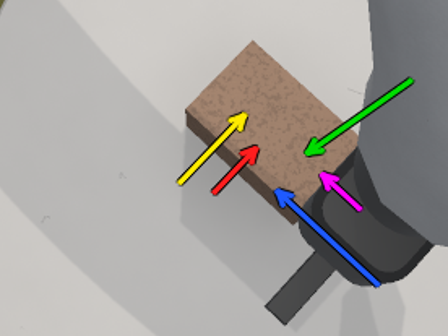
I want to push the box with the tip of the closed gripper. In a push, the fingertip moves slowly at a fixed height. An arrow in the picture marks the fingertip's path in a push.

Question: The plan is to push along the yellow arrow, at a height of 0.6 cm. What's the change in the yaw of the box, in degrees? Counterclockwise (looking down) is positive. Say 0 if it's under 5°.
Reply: -37
